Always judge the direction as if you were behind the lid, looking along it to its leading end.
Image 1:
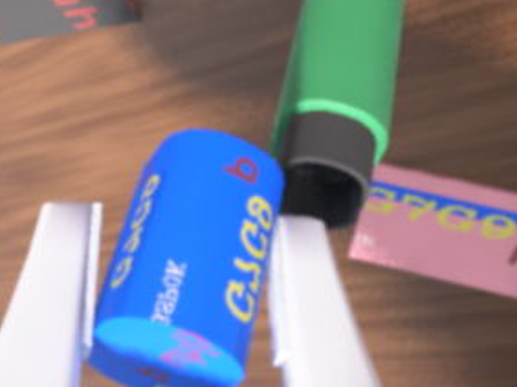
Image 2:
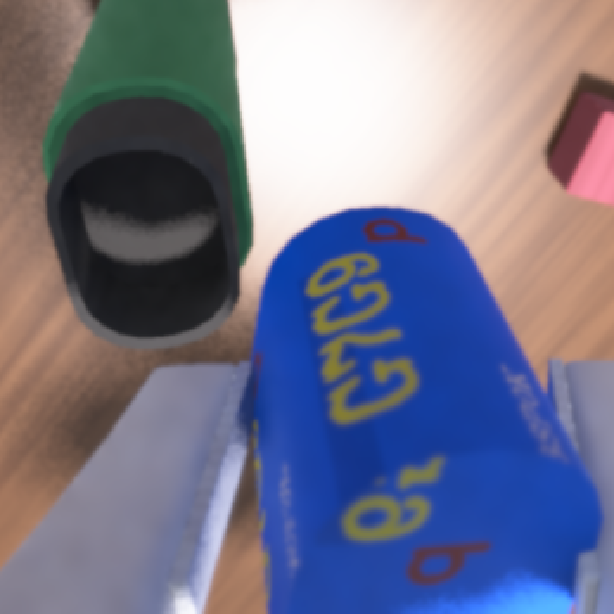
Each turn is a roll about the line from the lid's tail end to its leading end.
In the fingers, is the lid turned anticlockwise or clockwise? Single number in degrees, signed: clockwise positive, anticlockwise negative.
14
